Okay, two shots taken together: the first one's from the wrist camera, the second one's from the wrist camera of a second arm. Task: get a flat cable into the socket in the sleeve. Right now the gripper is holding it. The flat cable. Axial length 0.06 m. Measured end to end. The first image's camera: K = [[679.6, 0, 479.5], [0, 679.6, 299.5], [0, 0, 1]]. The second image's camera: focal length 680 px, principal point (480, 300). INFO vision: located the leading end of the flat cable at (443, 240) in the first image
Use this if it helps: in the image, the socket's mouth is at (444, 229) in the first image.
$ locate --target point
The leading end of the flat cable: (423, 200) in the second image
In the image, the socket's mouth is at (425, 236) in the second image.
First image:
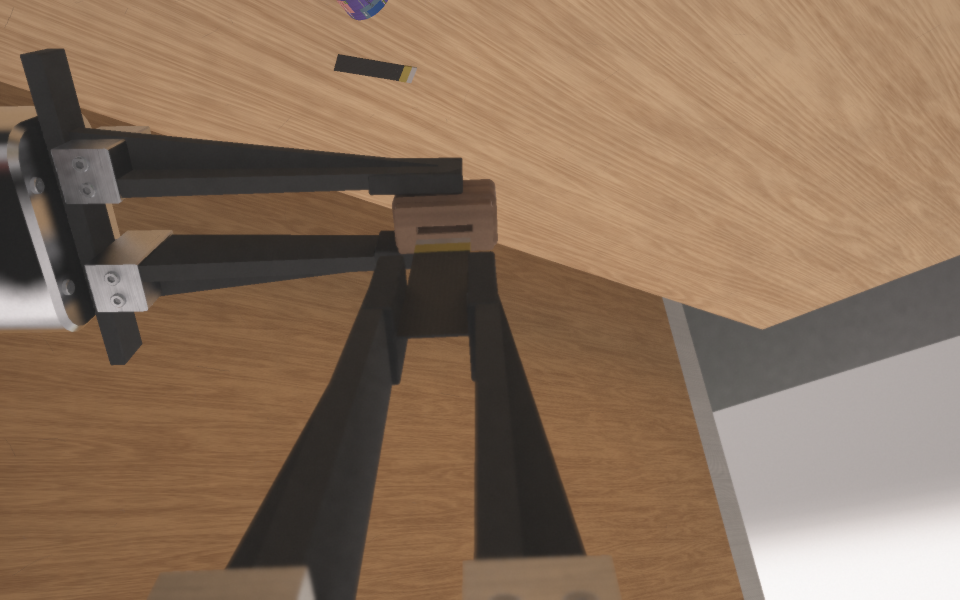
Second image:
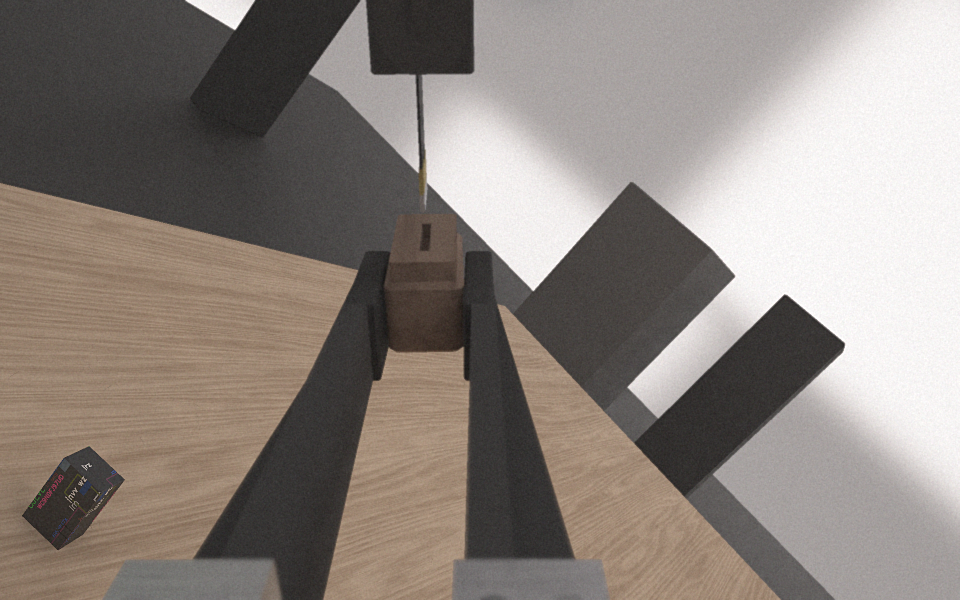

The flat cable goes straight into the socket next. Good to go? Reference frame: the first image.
Yes. It's lined up and straight, so push it straight in.
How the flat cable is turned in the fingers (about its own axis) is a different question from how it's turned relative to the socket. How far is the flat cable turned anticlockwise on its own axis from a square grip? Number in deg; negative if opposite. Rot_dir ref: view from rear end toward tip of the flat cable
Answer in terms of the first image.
0
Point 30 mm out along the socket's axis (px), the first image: (440, 267)
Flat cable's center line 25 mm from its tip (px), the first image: (439, 273)
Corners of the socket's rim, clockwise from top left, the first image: (416, 227), (472, 224), (472, 231), (417, 234)
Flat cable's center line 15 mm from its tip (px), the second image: (421, 137)
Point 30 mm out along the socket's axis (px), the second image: (420, 113)
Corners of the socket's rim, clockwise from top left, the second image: (421, 223), (431, 222), (428, 250), (419, 250)
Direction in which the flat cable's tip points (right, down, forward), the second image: [0.00, 0.89, 0.47]
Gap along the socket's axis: 9.3 mm
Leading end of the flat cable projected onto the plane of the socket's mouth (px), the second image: (425, 236)
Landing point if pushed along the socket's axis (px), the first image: (444, 229)
